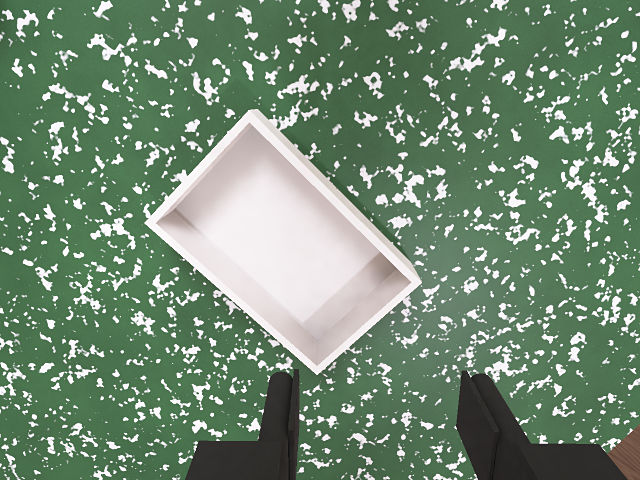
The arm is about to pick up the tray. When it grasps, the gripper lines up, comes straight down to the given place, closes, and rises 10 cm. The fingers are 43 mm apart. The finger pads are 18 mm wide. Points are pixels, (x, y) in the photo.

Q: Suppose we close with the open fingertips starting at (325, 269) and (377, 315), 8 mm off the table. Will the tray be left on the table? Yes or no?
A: No
